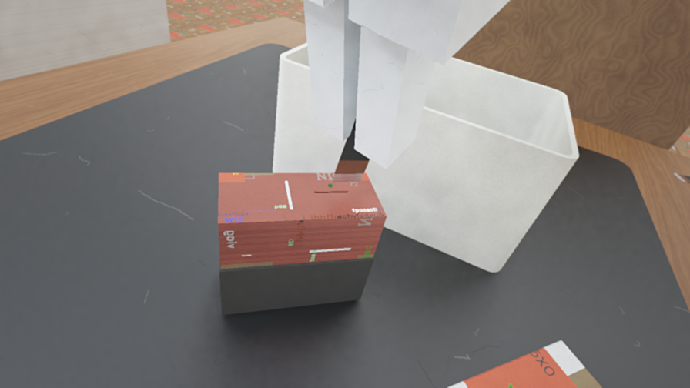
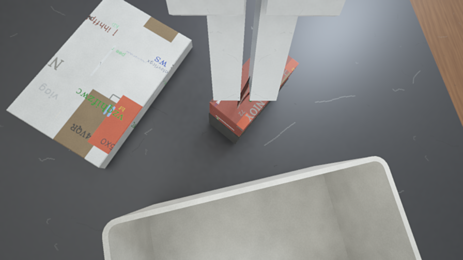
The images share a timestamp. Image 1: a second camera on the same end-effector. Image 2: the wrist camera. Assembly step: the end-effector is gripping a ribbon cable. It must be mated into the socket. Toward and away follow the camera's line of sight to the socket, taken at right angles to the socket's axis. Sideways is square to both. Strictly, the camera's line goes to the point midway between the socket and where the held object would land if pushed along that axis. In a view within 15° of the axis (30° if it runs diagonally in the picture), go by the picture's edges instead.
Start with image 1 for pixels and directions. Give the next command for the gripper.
Swing the ribbon cable's upper end 7 degrees left and 3 degrees toward the camera, pivoting on its tip. Roll it 11 degrees clockwise, as seen from its upper end. Shift the ribbon cable 4.5 mm left and 1.7 mm toward the camera. Then push it straight in.
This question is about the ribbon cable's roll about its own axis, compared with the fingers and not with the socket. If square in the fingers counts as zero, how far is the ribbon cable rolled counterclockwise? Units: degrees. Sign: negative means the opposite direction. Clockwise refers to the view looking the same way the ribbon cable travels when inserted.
-28
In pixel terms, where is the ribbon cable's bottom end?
(346, 181)
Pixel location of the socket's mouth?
(332, 191)
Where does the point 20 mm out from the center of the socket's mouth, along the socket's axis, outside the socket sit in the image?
(340, 147)
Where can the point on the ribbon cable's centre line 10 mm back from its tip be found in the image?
(354, 160)
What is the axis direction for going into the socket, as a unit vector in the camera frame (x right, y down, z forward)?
[-0.17, 0.76, 0.62]
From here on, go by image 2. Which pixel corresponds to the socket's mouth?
(245, 96)
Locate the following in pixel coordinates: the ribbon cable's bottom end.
(242, 99)
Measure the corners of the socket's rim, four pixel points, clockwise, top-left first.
(251, 88), (253, 89), (239, 104), (238, 103)
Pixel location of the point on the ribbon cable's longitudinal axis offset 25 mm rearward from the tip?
(244, 88)
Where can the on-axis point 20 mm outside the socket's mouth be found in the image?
(251, 84)
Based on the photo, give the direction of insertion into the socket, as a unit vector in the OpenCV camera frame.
[-0.08, 0.21, 0.97]
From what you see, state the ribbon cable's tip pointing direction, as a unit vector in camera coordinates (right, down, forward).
[0.00, 0.10, 0.99]
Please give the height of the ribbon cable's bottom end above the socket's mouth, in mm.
4.7 mm
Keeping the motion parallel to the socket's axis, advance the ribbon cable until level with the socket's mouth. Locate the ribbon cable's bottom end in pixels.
(241, 102)
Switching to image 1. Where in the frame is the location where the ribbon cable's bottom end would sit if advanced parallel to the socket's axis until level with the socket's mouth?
(344, 191)
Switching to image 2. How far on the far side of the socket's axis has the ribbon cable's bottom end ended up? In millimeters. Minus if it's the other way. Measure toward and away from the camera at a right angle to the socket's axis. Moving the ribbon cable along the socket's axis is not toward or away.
-4.5
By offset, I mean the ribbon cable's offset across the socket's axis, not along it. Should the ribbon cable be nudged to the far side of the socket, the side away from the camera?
Yes
